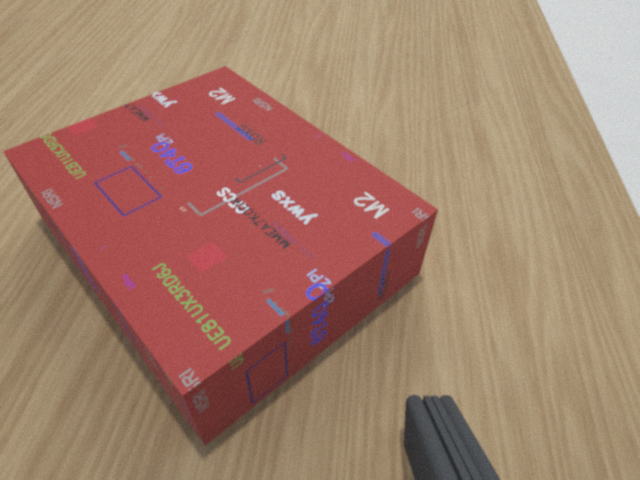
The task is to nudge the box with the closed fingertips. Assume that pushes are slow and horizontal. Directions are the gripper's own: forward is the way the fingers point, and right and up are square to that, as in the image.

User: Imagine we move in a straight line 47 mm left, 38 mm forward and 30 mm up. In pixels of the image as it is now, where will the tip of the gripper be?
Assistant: (249, 261)

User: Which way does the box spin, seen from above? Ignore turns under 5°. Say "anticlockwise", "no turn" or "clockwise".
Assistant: no turn

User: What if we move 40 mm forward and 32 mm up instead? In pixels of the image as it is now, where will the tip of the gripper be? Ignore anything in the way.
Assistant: (402, 257)

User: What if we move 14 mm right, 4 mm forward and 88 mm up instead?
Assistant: (507, 39)
